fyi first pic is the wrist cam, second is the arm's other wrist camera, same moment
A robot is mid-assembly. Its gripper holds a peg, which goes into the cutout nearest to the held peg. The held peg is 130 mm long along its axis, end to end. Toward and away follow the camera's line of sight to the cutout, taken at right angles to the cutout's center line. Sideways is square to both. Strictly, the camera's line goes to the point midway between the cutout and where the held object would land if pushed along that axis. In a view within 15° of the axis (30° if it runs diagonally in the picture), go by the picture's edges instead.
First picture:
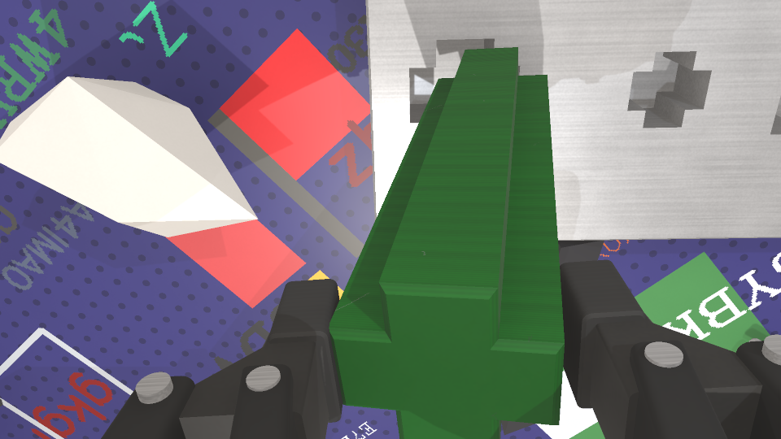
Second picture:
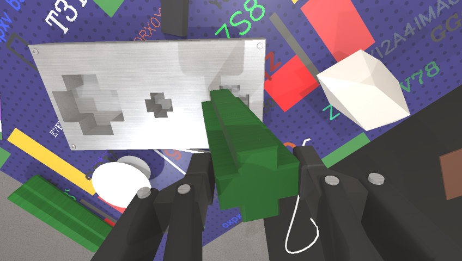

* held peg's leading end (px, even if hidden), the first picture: [492, 99]
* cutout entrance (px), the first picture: [463, 95]
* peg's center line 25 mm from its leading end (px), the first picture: [487, 127]
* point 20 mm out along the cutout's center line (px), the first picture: [469, 110]
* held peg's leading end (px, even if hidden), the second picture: [220, 107]
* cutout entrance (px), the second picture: [230, 104]
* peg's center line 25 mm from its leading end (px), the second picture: [224, 115]
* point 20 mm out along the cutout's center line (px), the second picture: [229, 111]
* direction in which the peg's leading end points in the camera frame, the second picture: [-0.17, -0.36, 0.92]
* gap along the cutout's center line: 8.5 mm
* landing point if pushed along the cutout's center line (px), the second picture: [221, 104]
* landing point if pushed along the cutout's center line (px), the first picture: [488, 93]

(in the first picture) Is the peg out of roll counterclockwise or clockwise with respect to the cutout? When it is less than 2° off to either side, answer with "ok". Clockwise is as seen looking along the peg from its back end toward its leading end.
counterclockwise

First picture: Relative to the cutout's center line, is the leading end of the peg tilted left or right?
right

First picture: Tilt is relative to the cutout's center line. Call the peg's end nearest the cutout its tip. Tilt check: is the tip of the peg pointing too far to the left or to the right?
right

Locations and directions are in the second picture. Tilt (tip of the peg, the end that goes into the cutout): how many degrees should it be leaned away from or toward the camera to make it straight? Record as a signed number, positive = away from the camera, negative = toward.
-6°

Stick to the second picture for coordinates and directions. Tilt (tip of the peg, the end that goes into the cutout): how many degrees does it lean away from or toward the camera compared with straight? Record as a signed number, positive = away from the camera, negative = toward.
6°
